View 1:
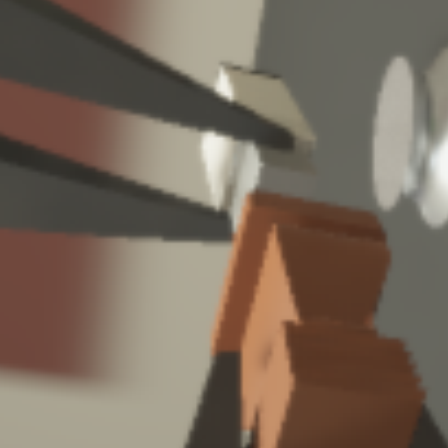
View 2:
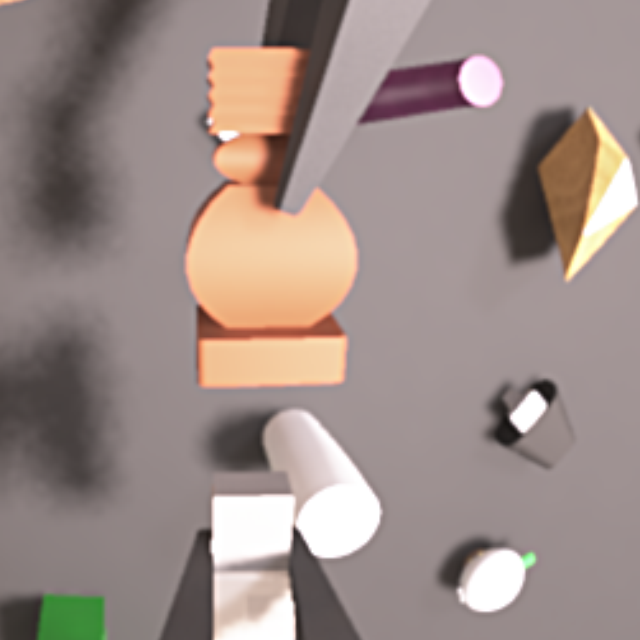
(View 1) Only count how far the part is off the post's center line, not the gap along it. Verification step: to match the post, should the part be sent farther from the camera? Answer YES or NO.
NO
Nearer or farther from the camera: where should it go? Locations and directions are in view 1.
nearer
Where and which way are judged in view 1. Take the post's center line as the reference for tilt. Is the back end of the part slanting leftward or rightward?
It slants leftward.
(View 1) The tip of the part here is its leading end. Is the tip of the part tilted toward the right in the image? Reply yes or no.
yes
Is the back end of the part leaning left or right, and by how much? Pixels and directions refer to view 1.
Left, 3°
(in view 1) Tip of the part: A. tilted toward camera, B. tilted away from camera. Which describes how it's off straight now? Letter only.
B
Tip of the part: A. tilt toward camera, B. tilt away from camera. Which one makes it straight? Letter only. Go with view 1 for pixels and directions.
A
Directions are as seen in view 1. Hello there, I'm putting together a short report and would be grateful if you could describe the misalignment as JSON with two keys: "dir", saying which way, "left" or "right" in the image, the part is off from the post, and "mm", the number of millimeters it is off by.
{"dir": "left", "mm": 1.5}
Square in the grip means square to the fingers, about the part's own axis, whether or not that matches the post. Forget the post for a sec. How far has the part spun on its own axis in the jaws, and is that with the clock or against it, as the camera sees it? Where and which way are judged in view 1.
14 degrees with the clock
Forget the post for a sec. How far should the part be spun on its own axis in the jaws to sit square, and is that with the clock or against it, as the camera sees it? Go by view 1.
14 degrees against the clock
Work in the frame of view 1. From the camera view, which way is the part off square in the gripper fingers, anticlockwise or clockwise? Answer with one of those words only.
clockwise
